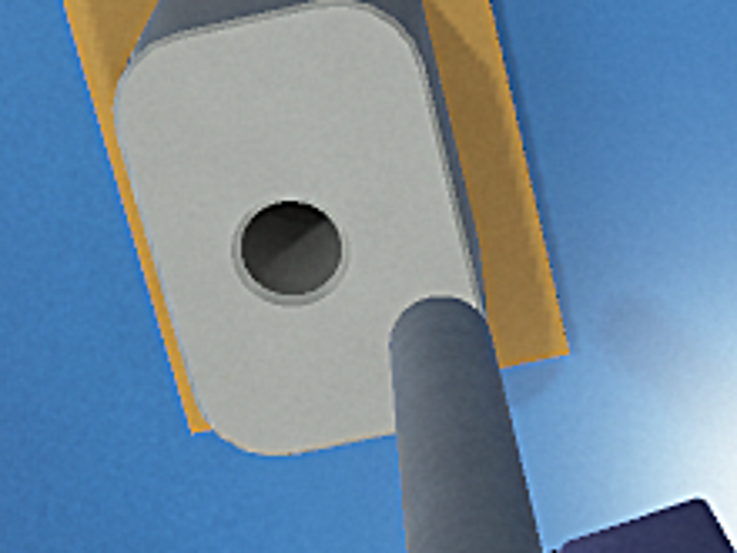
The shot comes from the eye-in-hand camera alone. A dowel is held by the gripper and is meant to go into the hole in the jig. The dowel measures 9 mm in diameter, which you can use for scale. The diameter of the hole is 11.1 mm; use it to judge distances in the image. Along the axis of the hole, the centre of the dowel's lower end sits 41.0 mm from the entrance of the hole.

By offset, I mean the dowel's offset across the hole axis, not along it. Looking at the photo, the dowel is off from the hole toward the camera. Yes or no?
Yes
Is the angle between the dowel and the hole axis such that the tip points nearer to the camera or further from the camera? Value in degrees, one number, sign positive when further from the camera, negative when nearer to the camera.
4.7
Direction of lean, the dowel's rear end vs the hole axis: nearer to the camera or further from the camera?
Nearer
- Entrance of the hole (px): (290, 251)
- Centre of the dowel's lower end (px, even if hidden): (440, 340)
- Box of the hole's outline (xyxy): [240, 204, 341, 298]
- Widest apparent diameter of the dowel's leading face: 78 px
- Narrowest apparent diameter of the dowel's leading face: 74 px
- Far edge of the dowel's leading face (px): (437, 377)
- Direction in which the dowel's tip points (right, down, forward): [-0.03, -0.23, 0.97]
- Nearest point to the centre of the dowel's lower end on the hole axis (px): (265, 427)
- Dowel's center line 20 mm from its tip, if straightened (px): (445, 450)
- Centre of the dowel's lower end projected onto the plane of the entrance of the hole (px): (432, 179)
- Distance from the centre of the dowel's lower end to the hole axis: 17.6 mm
